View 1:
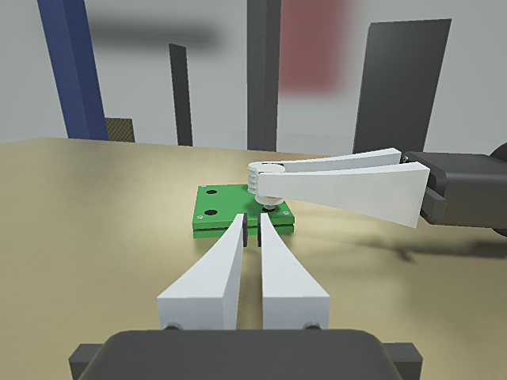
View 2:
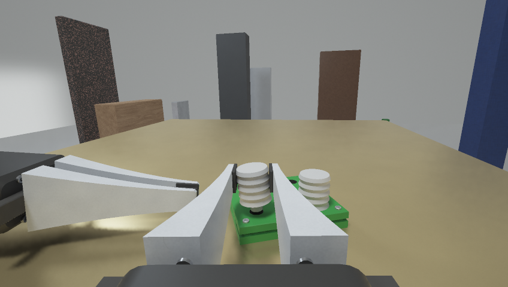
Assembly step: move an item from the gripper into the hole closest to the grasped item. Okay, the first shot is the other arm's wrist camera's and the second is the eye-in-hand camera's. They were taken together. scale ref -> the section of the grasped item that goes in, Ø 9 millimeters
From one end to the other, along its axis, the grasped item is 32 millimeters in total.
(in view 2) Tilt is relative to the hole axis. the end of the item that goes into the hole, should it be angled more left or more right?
left
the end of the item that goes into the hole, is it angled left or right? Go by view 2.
right
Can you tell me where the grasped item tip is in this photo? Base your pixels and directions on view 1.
(269, 206)
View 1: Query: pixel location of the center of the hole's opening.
(268, 209)
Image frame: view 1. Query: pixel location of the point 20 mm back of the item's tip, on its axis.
(270, 183)
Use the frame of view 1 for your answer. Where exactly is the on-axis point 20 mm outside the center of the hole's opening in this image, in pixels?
(269, 185)
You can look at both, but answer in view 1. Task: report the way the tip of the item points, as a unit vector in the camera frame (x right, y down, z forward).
[0.00, 0.90, 0.43]
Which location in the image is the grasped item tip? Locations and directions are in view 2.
(256, 209)
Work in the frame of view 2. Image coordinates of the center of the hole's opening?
(256, 211)
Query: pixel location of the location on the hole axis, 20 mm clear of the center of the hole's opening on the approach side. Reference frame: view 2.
(255, 185)
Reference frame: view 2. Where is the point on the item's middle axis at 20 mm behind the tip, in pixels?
(253, 183)
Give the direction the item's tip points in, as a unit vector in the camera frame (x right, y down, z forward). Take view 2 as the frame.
[0.12, 0.96, 0.24]
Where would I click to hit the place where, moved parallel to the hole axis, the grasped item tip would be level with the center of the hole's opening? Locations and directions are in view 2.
(256, 211)
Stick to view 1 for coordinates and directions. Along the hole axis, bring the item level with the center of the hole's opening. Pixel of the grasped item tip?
(269, 209)
